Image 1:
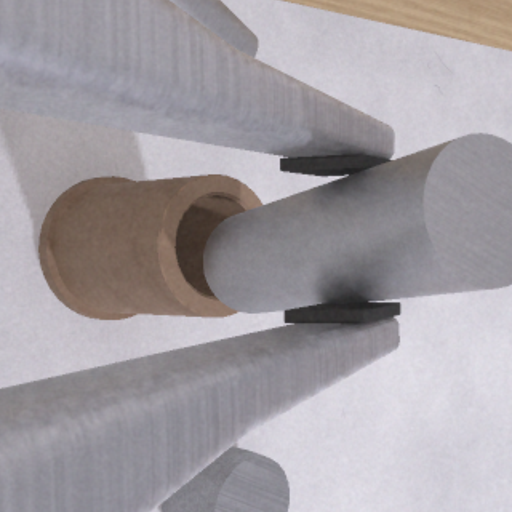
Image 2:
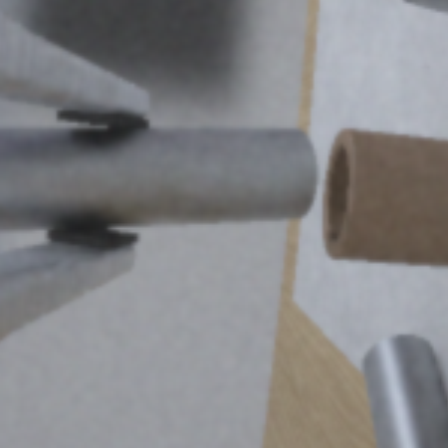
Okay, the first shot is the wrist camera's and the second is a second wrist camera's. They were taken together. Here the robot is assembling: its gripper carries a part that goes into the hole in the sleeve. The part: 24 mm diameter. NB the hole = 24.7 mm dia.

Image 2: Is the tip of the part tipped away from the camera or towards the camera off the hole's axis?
away
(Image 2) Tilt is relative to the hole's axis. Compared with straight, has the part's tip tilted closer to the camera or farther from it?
Farther from the camera.
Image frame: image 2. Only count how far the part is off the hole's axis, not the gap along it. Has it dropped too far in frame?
No
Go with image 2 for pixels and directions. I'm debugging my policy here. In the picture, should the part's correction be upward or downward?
Downward
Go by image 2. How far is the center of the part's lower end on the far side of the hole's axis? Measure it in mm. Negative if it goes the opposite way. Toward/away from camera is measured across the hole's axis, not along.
0
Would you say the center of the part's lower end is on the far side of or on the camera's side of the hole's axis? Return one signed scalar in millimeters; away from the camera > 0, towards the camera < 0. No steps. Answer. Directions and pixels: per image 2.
0
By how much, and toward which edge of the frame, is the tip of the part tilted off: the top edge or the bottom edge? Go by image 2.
6.1° toward the top edge
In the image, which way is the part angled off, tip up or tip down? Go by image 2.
Tip up
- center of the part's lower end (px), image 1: [253, 262]
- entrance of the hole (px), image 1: [220, 245]
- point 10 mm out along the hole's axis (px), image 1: [248, 245]
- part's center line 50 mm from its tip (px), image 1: [355, 239]
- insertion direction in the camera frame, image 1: [-0.82, 0.02, 0.57]
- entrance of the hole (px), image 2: [336, 193]
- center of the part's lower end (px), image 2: [295, 173]
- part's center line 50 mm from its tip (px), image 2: [107, 177]
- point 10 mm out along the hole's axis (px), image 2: [299, 189]
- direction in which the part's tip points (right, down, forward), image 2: [0.94, -0.02, 0.35]
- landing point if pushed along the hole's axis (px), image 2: [338, 177]
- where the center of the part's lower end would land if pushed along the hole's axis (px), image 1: [221, 262]
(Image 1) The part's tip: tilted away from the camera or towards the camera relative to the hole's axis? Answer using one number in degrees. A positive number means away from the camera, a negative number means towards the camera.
18.6
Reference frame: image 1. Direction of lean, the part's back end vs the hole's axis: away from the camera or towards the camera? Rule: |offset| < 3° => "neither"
towards
